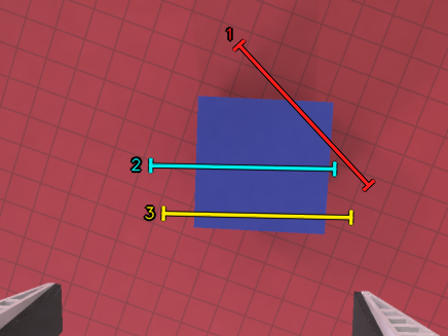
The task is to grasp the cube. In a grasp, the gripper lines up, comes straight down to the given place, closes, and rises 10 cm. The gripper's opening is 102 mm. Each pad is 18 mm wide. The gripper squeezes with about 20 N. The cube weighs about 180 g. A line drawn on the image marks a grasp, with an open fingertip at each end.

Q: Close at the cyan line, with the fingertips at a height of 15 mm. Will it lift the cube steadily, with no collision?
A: Yes.
